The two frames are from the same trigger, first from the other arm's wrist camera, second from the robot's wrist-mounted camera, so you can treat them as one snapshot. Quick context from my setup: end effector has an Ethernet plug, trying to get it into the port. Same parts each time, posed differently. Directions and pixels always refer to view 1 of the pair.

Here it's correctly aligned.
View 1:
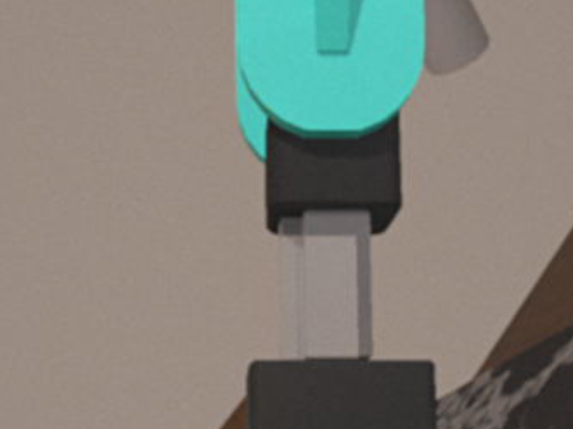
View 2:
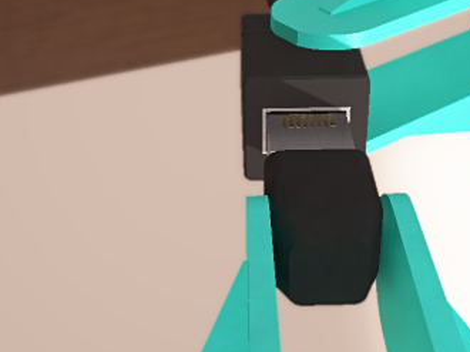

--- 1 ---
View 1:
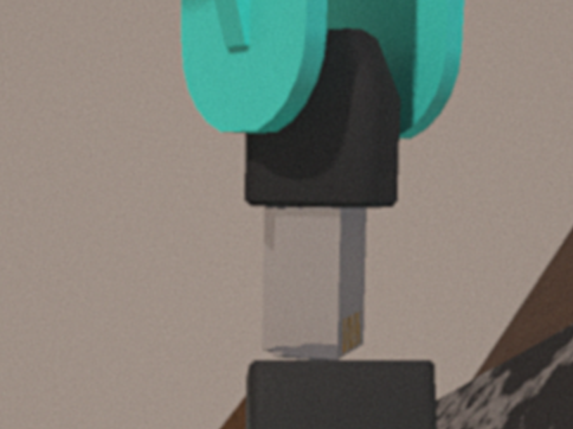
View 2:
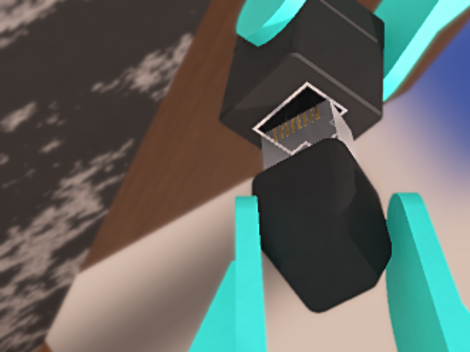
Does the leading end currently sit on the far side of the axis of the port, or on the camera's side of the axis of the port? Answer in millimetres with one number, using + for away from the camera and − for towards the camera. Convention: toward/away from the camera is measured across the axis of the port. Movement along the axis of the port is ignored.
-0.2
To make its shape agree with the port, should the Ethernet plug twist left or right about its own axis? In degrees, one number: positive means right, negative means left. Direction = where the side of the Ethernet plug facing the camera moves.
20
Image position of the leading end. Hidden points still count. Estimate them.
(320, 351)

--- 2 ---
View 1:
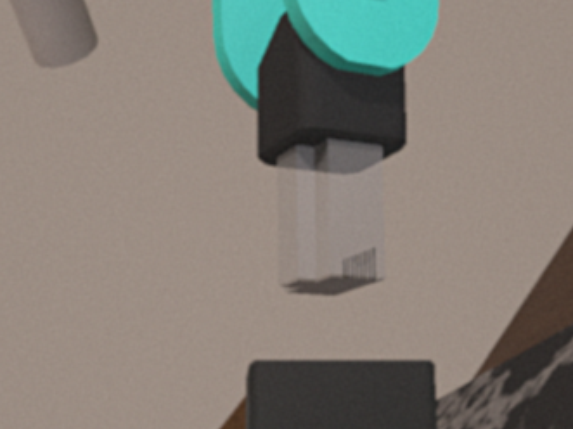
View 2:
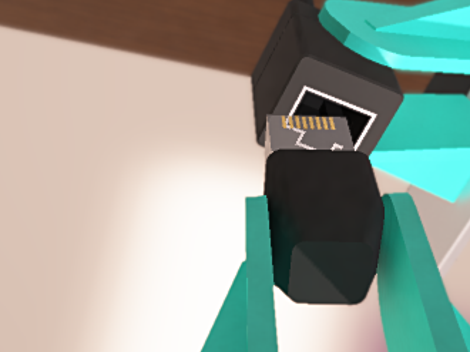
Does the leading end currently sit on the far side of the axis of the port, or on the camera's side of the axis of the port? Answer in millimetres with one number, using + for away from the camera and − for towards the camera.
5.8
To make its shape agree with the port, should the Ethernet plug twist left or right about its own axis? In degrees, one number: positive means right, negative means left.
-22
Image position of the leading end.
(333, 286)

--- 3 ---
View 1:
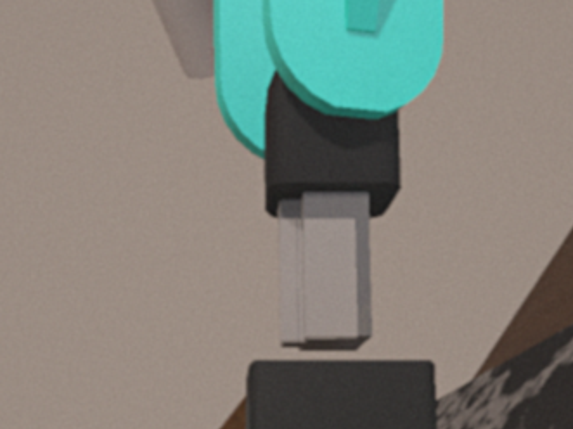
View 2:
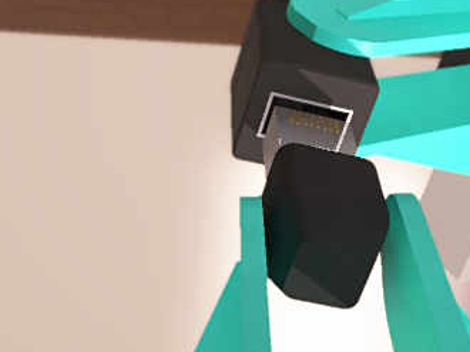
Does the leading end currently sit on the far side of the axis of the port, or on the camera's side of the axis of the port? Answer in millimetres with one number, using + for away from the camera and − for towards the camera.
0.0
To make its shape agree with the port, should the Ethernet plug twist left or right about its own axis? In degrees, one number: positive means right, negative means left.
0
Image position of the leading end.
(333, 345)

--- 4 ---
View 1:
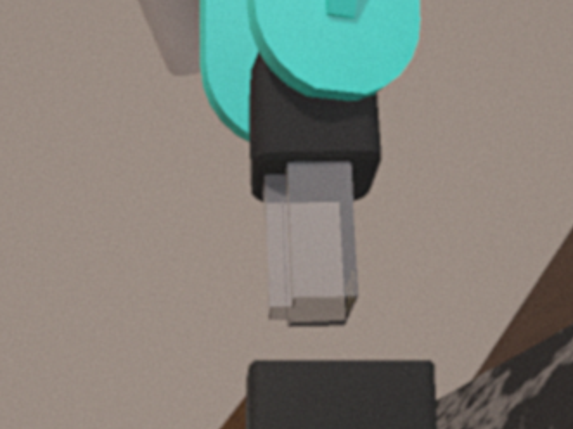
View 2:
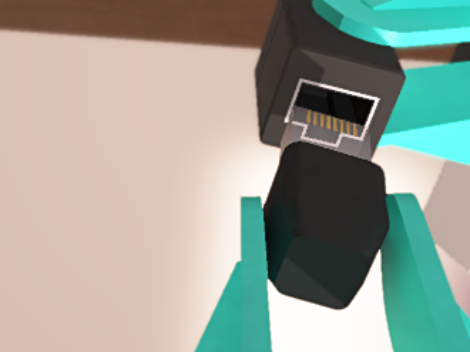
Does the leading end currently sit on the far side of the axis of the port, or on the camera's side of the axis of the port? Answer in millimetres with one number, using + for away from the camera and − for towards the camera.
1.3
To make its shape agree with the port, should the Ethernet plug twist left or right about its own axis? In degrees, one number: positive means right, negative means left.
0
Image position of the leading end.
(321, 313)

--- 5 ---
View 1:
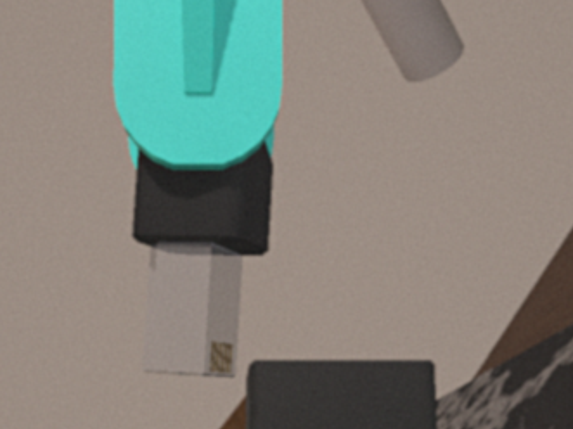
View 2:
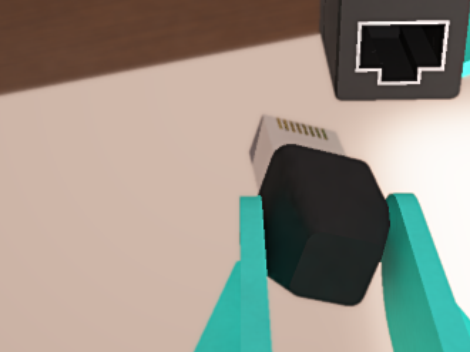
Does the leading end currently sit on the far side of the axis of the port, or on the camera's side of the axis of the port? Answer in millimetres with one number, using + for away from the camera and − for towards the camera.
14.9
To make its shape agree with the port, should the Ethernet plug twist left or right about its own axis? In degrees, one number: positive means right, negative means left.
18
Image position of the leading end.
(193, 375)
